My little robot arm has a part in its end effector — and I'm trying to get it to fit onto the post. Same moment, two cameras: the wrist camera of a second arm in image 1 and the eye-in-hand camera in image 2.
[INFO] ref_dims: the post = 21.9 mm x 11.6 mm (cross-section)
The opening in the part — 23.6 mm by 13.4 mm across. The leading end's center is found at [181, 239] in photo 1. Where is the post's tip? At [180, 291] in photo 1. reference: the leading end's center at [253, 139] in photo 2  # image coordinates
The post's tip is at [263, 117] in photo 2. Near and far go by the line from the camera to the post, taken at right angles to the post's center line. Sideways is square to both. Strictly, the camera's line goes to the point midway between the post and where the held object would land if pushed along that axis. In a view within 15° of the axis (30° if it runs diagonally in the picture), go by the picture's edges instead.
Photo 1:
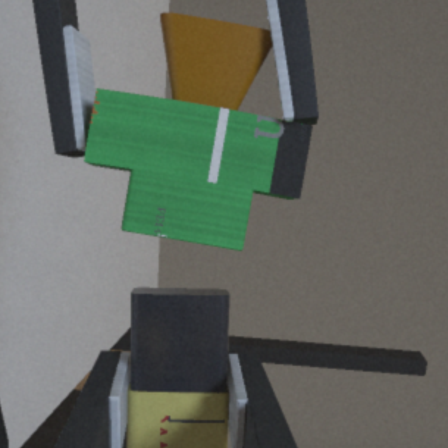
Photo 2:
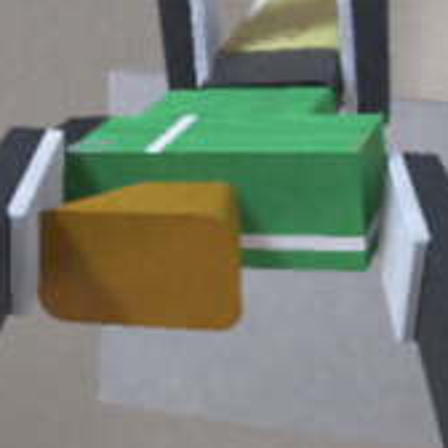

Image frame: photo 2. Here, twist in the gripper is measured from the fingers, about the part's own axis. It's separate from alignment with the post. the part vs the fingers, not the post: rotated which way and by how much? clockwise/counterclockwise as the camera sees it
counterclockwise, 10°

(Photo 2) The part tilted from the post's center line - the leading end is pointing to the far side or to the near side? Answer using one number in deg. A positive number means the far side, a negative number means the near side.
-4

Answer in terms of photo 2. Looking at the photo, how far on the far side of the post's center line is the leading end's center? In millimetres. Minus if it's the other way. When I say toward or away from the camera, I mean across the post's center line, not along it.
0

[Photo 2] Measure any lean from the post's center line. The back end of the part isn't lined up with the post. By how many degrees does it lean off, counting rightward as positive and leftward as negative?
-8°
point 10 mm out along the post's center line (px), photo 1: [181, 247]
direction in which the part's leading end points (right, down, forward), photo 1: [-0.17, 0.97, 0.19]
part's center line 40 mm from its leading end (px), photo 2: [158, 241]
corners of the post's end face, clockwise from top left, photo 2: [193, 86], [328, 79], [333, 148], [201, 153]
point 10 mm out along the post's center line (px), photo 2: [254, 136]
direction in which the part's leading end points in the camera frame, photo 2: [0.32, -0.31, 0.89]
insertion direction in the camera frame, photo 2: [0.18, -0.31, 0.94]
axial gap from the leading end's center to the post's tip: 12 mm
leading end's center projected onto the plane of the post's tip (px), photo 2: [263, 117]
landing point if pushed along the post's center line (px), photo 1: [180, 291]

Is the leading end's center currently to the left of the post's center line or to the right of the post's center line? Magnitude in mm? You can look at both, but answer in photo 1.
0 mm
